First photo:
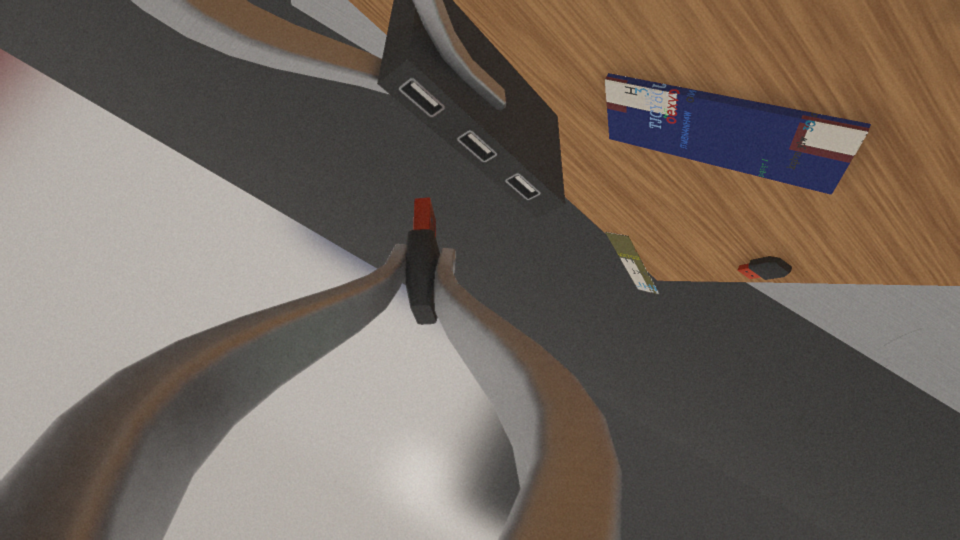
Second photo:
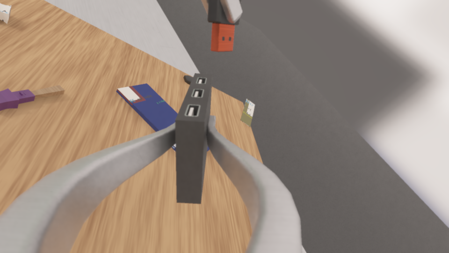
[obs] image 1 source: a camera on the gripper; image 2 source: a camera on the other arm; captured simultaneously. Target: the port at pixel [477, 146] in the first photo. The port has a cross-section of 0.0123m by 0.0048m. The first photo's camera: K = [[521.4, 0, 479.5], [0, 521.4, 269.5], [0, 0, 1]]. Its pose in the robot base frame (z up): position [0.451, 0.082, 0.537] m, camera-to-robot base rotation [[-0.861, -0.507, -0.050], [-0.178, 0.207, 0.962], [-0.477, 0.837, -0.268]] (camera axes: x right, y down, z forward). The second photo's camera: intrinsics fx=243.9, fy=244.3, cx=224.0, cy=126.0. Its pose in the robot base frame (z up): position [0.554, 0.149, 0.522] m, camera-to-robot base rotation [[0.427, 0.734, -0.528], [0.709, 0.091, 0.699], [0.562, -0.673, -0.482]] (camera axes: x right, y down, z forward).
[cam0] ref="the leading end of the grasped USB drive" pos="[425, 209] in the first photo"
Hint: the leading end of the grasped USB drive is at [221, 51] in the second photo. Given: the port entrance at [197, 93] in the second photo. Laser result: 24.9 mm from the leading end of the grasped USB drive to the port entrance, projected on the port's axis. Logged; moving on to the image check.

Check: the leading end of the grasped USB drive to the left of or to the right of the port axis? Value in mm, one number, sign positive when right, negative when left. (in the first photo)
-14.3

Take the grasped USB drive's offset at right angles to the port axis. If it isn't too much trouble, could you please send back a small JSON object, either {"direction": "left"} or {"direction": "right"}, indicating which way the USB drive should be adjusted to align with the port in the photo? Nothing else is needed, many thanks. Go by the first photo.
{"direction": "right"}

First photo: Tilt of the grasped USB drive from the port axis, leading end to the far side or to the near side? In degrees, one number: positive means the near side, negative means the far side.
+3

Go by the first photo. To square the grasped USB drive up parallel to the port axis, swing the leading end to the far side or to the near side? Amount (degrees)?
3° to the far side

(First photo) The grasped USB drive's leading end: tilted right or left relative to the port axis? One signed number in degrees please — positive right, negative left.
-3

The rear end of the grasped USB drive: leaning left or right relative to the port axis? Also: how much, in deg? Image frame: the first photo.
3° right

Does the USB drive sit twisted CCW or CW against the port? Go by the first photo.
It sits twisted 36° CW.

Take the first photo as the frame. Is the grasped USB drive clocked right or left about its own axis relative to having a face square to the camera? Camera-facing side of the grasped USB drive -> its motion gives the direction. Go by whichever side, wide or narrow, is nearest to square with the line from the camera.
Left

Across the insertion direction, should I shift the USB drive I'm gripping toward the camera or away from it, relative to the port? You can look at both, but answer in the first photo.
I should shift it toward the camera.

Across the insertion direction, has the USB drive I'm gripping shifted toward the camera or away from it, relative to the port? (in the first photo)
It has shifted away from the camera.

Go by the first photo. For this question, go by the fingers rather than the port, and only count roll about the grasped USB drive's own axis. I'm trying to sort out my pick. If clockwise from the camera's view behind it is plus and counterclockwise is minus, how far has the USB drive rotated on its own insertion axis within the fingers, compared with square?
-8°

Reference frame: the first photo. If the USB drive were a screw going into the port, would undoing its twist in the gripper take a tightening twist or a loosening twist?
It would take a tightening twist of 8 degrees.
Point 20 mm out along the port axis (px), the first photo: [475, 195]
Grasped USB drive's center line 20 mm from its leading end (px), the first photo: [424, 270]
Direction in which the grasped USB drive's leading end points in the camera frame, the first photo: [-0.04, -0.87, 0.48]
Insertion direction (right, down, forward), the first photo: [0.02, -0.84, 0.54]
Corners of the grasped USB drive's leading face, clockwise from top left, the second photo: [210, 50], [225, 50], [232, 51], [218, 52]
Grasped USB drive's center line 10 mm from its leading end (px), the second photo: [223, 28]
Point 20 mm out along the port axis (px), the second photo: [199, 56]
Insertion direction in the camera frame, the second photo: [-0.08, 0.89, 0.45]
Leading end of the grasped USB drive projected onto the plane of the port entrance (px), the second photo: [218, 100]
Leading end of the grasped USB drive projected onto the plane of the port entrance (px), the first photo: [431, 148]

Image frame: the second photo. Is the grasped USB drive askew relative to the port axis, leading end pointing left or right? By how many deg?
0°
